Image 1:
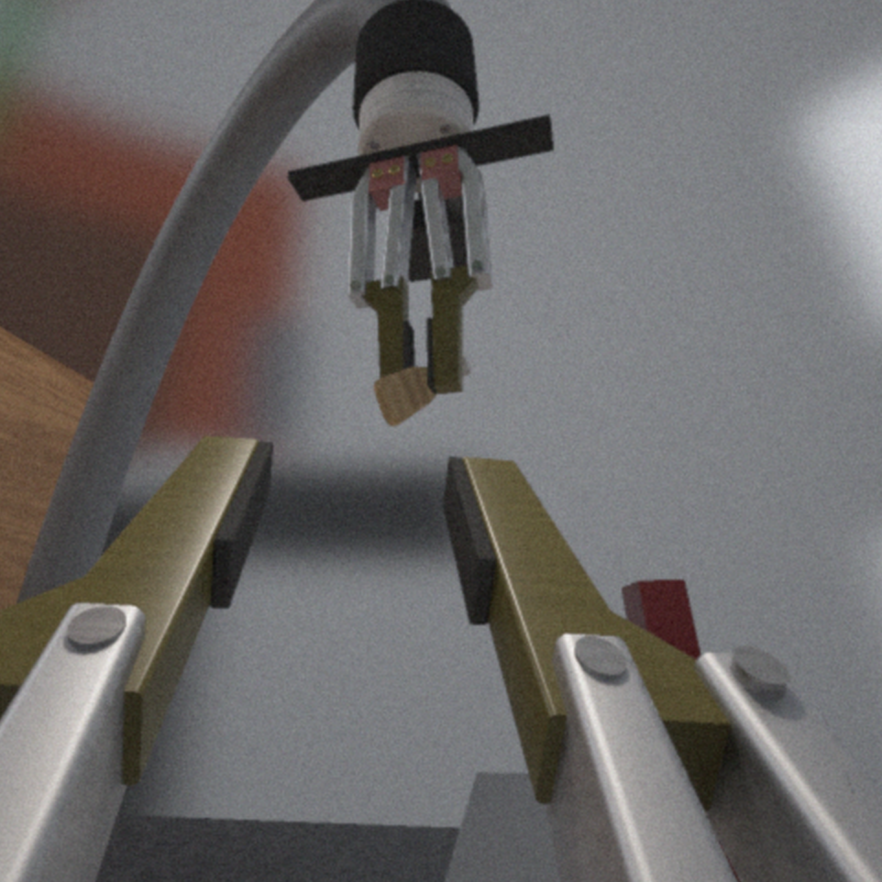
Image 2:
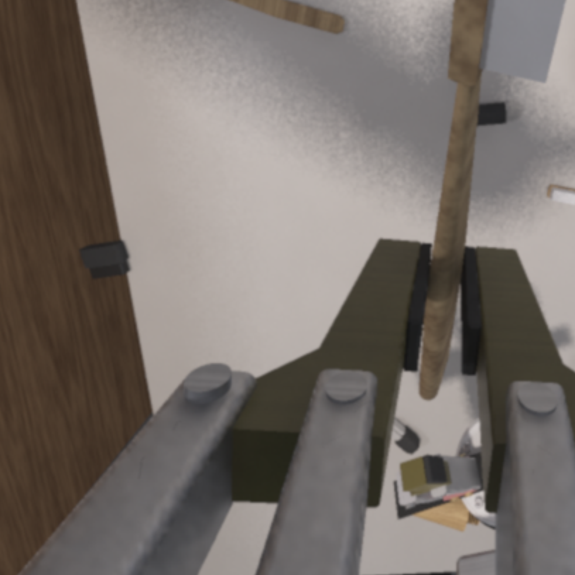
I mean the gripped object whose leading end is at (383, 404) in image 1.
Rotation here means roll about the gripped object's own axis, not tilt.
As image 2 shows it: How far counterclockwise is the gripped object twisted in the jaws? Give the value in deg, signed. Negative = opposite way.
-13
